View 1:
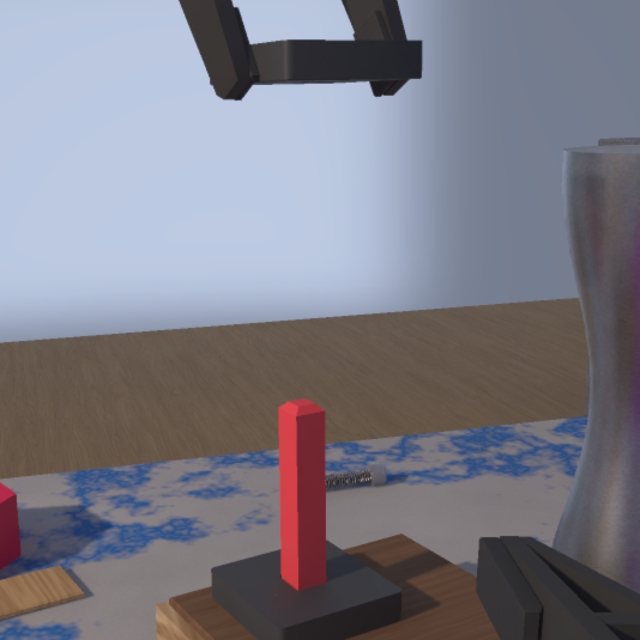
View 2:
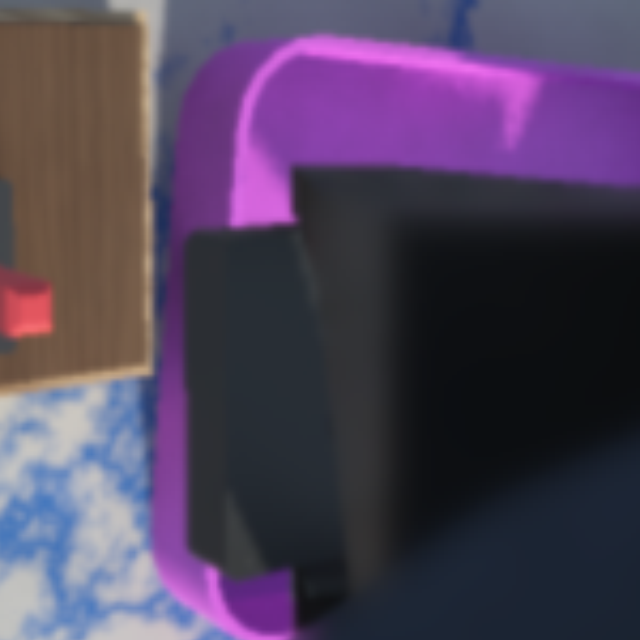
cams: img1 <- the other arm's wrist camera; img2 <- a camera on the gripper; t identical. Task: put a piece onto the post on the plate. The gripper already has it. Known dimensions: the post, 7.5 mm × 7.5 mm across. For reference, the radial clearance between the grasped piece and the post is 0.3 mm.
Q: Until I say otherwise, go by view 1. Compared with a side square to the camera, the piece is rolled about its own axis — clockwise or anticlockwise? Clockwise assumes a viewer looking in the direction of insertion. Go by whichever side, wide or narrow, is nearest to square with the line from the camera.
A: anticlockwise

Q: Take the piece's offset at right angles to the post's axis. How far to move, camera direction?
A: 2.1 mm toward the camera.

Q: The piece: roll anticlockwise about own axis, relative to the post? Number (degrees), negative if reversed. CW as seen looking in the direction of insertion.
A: 0

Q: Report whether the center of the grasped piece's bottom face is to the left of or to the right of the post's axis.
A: right

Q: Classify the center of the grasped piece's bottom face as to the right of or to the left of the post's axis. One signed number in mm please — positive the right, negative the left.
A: 3.1

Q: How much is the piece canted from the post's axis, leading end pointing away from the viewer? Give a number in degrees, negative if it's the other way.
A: 0

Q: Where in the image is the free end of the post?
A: [301, 402]

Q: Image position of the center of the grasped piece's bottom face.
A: [312, 82]

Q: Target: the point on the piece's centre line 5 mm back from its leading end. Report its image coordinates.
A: [312, 57]

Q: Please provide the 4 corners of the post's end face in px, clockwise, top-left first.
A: [288, 401], [304, 398], [315, 403], [298, 406]

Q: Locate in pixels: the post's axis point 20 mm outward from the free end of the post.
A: [300, 313]

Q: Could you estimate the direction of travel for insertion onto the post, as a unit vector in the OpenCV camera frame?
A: [0.03, 0.97, 0.22]

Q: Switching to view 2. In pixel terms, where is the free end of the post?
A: [33, 310]

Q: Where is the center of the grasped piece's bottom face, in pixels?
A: [317, 376]

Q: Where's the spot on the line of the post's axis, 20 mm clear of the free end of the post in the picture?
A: [96, 332]

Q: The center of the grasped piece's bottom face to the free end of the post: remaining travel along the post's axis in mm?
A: 68.6 mm

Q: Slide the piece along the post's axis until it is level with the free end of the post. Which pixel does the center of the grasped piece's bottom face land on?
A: [32, 285]

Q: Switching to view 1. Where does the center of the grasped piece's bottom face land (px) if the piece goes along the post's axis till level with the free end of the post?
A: [315, 399]
